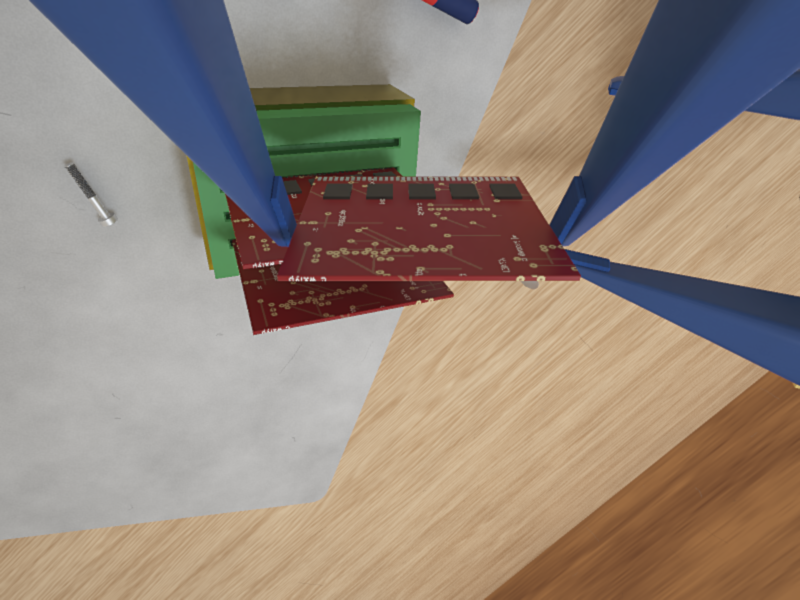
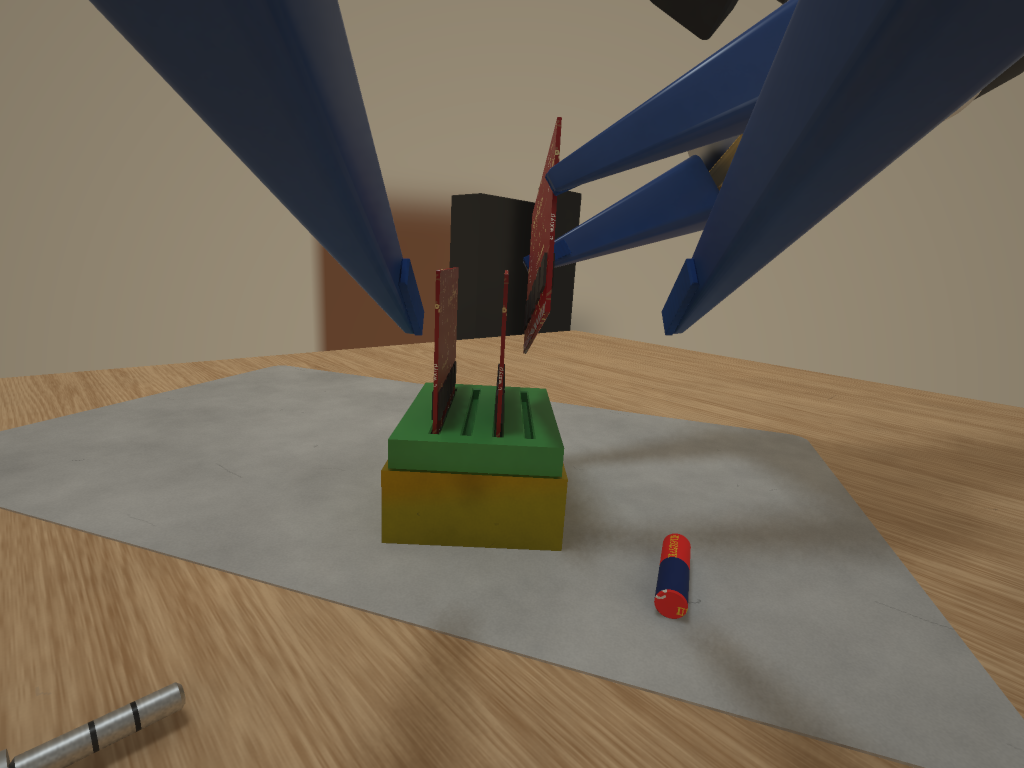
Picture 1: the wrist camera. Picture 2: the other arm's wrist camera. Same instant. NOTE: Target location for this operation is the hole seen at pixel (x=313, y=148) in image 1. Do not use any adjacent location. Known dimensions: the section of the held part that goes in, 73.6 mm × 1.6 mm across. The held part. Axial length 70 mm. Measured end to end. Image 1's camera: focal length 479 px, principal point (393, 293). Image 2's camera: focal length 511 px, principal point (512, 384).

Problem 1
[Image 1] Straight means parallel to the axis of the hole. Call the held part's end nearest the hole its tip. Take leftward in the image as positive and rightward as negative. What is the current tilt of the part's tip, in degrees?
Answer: -21°
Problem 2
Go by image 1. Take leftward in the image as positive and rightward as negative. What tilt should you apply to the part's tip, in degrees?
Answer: 21°
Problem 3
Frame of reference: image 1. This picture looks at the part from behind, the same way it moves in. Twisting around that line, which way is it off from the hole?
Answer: Counterclockwise.
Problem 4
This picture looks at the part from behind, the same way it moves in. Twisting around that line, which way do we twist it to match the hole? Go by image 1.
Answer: Clockwise.
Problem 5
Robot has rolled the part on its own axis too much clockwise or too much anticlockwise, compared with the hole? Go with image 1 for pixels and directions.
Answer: anticlockwise
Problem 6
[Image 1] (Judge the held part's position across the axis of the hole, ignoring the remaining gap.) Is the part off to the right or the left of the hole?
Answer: It's off to the right.
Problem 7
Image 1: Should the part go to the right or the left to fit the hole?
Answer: It should go to the left.
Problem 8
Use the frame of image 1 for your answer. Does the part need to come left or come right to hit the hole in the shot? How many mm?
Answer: Left, 28.9 mm
